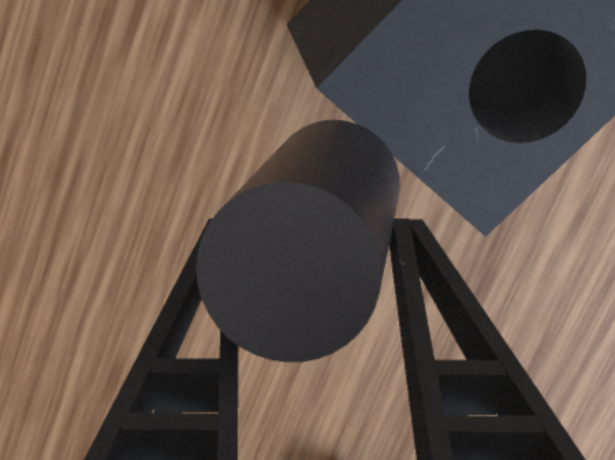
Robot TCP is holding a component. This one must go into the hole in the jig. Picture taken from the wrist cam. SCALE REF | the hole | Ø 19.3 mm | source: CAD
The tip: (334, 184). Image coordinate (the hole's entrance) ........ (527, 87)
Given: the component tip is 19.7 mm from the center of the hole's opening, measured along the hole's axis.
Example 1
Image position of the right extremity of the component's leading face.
(400, 185)
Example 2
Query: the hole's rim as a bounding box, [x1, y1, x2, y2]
[469, 29, 586, 142]
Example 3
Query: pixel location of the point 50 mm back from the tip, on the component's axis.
(288, 271)
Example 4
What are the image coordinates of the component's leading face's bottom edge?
(330, 247)
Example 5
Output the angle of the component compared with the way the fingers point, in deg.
32.4 deg
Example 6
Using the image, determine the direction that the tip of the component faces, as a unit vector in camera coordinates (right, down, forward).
[0.19, -0.17, 0.97]
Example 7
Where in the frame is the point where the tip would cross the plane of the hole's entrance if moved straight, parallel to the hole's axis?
(314, 135)
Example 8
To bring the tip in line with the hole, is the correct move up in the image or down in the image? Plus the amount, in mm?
Up, 7.4 mm
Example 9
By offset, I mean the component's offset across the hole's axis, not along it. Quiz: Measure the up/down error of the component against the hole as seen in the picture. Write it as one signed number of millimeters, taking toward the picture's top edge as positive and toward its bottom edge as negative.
-7.4 mm
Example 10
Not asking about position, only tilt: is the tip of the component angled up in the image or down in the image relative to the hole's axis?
Down
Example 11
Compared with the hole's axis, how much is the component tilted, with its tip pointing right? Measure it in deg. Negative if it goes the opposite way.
15.1
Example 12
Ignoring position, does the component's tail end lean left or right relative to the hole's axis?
Left
